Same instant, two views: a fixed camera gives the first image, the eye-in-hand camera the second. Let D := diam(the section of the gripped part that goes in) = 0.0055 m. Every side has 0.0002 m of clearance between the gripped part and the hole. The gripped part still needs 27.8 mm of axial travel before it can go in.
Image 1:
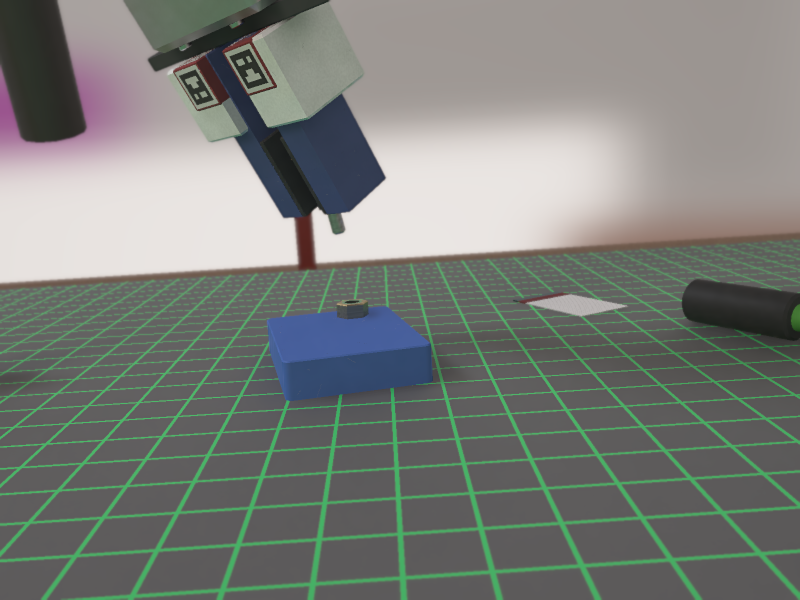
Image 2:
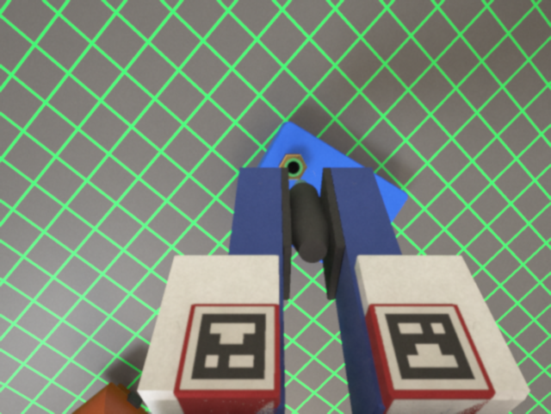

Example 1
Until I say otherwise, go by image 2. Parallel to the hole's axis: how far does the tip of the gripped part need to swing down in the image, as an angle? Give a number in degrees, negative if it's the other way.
10.7
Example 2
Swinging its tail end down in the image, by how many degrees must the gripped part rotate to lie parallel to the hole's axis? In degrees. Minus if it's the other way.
-10.7
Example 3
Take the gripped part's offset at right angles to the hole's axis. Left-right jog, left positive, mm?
-1.0 mm
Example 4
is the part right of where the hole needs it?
no
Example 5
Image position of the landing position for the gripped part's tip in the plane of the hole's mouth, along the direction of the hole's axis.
(291, 174)
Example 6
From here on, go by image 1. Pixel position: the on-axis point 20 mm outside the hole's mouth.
(348, 252)
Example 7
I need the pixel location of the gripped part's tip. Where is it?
(339, 233)
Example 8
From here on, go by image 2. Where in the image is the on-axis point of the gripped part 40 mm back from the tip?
(310, 239)
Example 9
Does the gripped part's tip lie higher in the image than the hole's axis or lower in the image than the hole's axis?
lower
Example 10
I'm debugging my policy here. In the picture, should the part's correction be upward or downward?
Upward
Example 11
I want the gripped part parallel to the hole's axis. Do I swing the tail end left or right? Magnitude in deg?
right, 4.8 degrees
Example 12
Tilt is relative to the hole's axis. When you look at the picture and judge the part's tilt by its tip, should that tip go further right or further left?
The tip should go further left.
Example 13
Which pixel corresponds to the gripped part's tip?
(300, 185)
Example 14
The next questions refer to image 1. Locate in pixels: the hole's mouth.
(352, 301)
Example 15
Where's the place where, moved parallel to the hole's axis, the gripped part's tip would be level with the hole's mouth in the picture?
(344, 303)
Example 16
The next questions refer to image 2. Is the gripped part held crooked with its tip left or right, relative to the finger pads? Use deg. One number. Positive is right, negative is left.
0.0
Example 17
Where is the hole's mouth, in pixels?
(293, 167)
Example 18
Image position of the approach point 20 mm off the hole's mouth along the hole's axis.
(300, 174)
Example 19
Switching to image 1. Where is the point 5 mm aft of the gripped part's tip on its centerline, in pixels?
(336, 221)
